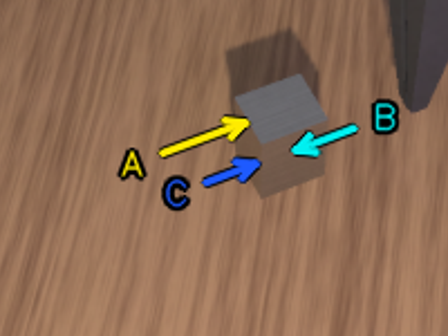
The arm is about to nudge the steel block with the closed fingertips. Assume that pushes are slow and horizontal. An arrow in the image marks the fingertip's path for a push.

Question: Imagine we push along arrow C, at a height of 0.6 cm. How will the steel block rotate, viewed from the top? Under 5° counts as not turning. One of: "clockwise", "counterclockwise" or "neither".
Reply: neither
